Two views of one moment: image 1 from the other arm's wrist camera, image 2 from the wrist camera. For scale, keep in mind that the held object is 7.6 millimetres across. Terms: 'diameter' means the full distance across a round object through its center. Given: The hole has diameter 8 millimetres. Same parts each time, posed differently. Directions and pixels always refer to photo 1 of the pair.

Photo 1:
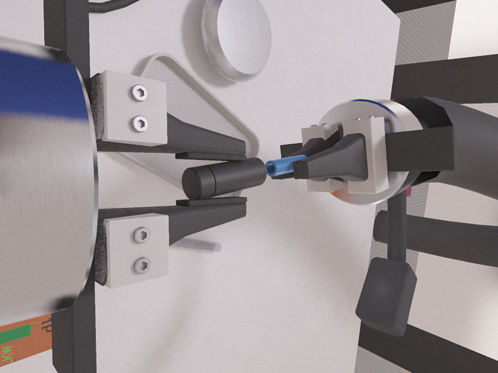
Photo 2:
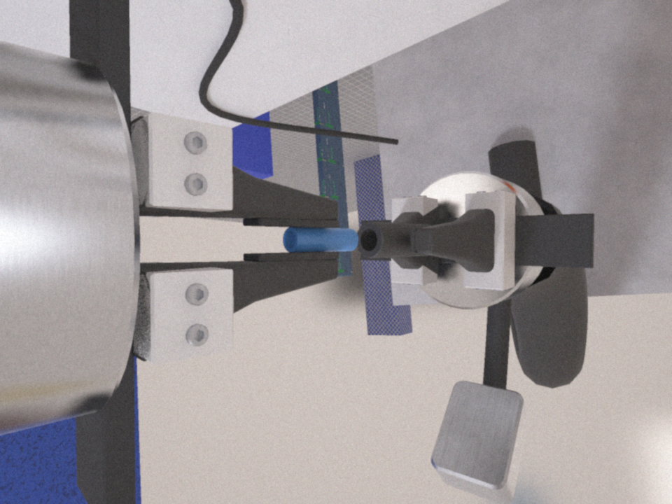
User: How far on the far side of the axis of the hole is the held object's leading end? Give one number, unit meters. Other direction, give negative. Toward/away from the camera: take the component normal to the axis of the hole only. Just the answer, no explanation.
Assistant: 0.000

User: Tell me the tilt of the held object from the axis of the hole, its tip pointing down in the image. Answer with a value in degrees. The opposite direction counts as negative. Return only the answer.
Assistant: 0

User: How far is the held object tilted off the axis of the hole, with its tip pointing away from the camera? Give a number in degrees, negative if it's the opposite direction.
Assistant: 0

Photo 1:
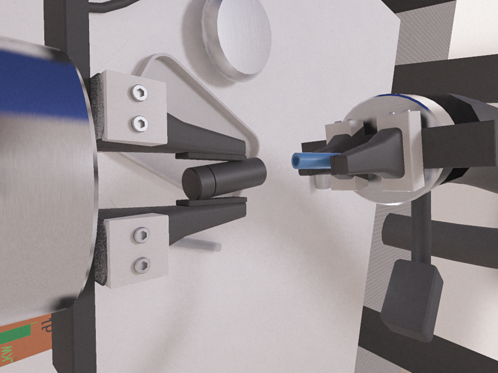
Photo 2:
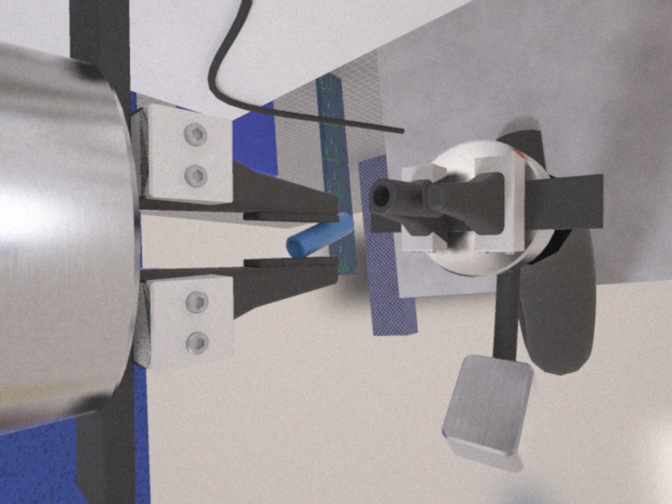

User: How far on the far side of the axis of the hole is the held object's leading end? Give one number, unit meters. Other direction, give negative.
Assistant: -0.010

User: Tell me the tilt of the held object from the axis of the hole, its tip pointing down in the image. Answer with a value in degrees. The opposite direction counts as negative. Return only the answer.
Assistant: -9

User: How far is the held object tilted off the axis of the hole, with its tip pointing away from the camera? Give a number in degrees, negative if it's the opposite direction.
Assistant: 18
